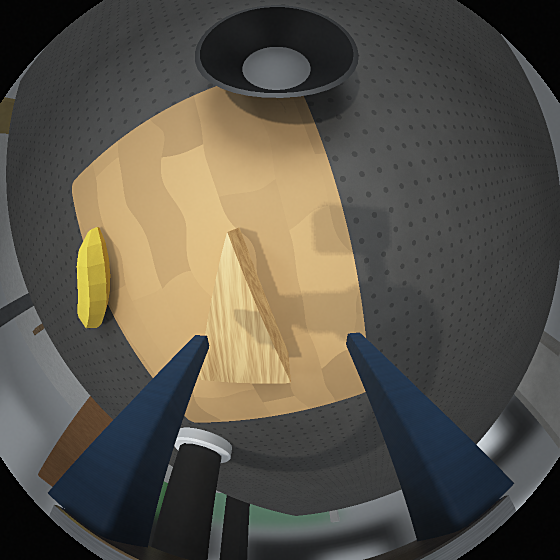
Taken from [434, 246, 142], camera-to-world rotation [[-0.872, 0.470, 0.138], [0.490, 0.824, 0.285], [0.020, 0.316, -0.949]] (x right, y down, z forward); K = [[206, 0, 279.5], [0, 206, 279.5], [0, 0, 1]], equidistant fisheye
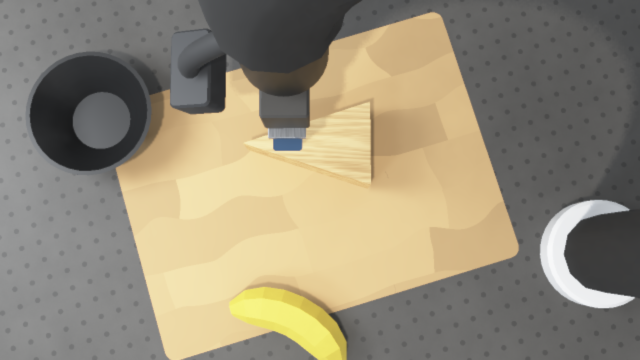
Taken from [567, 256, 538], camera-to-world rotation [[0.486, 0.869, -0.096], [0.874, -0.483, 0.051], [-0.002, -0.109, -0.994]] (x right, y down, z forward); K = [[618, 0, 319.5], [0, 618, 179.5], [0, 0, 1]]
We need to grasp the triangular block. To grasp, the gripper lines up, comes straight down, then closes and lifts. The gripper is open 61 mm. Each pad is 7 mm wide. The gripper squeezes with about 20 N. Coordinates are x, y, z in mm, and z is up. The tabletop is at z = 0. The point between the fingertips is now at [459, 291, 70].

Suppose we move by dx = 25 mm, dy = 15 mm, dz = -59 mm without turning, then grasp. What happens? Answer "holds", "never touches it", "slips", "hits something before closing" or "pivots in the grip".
hits something before closing
